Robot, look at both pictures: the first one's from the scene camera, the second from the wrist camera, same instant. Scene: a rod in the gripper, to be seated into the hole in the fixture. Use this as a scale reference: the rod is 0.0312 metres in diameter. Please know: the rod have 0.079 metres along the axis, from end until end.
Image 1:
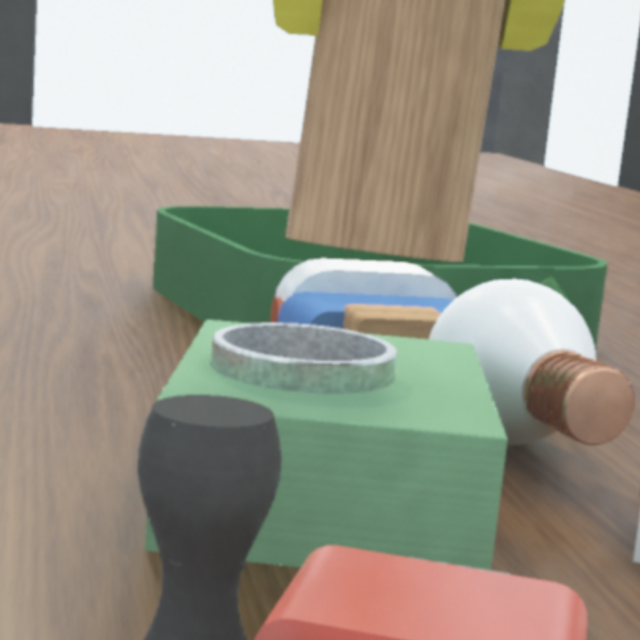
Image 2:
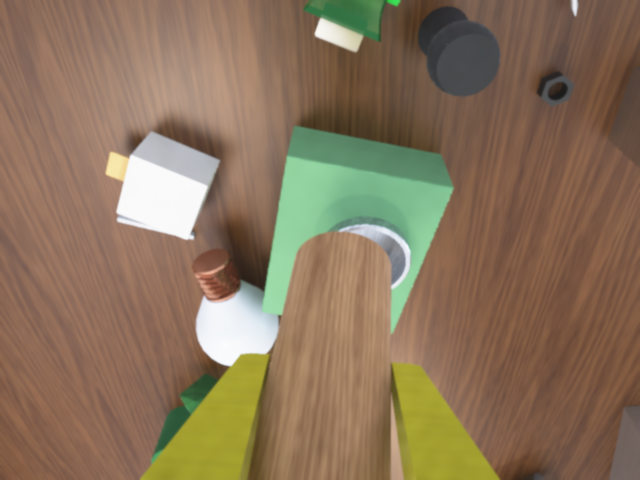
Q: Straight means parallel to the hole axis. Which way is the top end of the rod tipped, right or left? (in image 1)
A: It's tipped right.
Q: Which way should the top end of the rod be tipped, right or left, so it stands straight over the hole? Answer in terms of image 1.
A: It should be tipped left.
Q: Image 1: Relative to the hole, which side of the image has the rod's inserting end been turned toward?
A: Left
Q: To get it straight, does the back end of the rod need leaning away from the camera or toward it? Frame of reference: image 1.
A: Toward the camera
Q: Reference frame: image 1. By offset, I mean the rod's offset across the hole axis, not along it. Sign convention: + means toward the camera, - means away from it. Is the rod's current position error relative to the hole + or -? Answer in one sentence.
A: The error is +.
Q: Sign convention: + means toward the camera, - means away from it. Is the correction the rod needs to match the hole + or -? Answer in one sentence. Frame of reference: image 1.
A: The correction is -.
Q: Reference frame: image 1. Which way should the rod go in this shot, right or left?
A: It should go left.
